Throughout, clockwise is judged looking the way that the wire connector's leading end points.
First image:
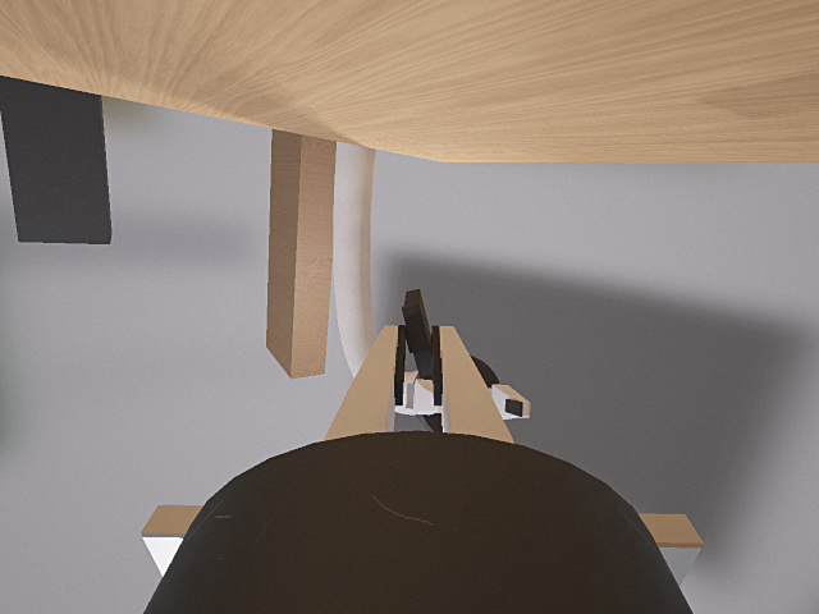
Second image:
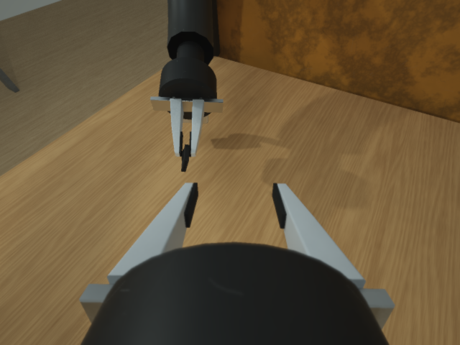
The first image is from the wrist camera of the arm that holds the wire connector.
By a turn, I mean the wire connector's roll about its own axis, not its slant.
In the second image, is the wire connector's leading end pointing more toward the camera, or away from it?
toward

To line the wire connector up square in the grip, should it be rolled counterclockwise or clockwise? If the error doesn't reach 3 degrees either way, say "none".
clockwise

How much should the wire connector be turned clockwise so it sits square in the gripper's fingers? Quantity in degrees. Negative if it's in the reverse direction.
13.4

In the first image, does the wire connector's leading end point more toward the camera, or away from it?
away
